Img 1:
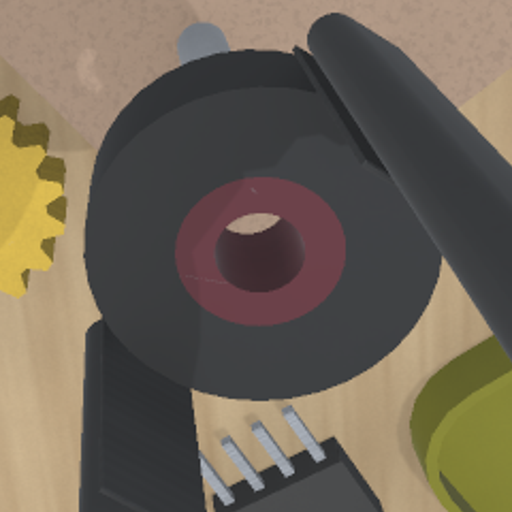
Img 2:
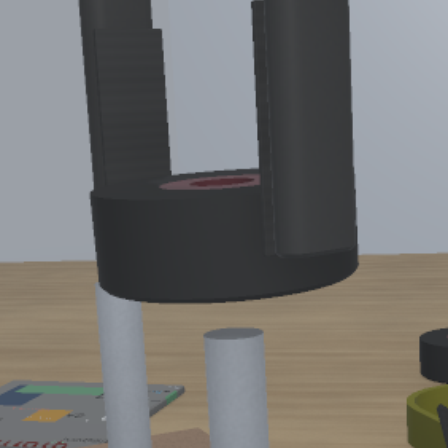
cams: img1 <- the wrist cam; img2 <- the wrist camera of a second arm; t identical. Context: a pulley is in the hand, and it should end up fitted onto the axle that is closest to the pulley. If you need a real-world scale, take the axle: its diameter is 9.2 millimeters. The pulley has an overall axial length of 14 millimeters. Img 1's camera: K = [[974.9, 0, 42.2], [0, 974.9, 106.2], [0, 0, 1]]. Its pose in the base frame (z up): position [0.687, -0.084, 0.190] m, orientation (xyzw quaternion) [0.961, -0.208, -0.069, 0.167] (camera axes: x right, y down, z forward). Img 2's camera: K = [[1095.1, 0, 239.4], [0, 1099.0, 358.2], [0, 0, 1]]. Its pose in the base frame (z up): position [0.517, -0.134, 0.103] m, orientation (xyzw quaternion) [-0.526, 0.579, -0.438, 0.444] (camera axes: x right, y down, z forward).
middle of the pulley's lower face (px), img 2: [228, 276]
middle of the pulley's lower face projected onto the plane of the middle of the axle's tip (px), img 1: [238, 169]
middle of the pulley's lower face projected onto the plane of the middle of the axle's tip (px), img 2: [232, 333]

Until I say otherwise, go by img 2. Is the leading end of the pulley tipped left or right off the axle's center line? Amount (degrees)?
right, 1.0°
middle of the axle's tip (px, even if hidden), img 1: [240, 170]
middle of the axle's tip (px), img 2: [233, 333]
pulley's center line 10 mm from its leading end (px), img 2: [224, 210]
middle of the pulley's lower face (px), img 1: [247, 198]
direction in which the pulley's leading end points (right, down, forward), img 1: [0.10, -0.35, 0.93]

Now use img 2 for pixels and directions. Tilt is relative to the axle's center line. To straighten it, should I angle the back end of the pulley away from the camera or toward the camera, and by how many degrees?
Away from the camera, 1.9 degrees

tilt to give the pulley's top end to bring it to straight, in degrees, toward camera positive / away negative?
-1.9°
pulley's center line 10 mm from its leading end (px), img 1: [255, 235]

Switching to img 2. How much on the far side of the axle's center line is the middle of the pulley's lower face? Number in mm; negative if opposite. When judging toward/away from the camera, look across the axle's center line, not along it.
0
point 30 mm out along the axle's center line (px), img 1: [276, 288]

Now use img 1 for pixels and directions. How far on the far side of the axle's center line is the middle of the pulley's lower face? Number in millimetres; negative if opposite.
0
